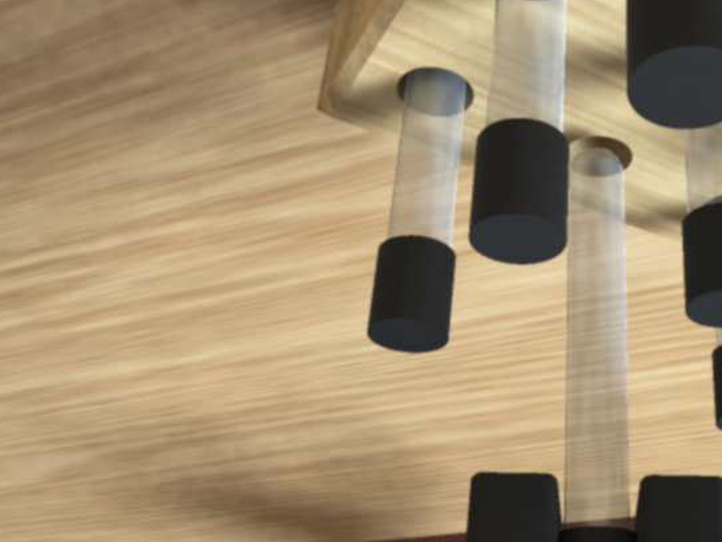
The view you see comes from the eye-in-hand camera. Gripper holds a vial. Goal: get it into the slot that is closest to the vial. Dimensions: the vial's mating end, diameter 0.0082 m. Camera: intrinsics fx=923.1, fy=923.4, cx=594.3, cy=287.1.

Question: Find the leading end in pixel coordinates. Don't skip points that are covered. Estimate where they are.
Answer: (595, 152)
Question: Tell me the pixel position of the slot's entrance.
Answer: (597, 157)
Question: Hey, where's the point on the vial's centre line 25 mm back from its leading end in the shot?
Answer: (596, 304)
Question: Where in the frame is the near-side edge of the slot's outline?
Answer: (598, 135)
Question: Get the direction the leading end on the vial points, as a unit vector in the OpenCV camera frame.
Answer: [0.00, -0.90, 0.44]
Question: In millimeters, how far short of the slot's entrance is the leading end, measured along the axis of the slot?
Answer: 2.2 mm
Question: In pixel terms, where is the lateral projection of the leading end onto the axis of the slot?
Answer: (597, 168)
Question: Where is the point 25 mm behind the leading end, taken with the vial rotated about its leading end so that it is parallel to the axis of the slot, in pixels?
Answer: (594, 301)
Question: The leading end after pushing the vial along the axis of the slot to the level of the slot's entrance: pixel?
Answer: (596, 141)
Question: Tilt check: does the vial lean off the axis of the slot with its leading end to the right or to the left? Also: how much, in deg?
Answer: left, 1°
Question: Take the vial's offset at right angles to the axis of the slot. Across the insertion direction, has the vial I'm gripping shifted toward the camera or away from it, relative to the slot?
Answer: It has shifted toward the camera.
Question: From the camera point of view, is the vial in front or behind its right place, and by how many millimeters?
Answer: In front, 4.1 mm
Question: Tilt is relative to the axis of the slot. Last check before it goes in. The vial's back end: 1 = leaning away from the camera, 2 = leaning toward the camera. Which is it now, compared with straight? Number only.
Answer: 1
